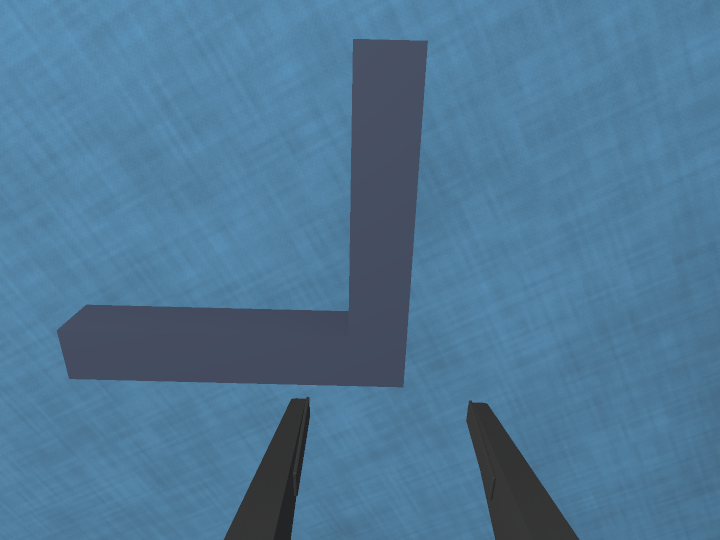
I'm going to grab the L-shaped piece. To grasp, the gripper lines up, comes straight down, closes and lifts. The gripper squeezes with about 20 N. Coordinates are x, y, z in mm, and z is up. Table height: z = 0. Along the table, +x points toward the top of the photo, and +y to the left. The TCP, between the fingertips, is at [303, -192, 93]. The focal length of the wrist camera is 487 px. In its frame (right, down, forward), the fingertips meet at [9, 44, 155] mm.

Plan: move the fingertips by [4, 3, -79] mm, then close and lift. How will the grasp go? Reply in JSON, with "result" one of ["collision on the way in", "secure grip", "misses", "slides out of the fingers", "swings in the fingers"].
{"result": "secure grip"}

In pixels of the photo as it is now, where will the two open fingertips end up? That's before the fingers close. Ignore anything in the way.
[321, 287] and [429, 290]

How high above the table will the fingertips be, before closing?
14 mm
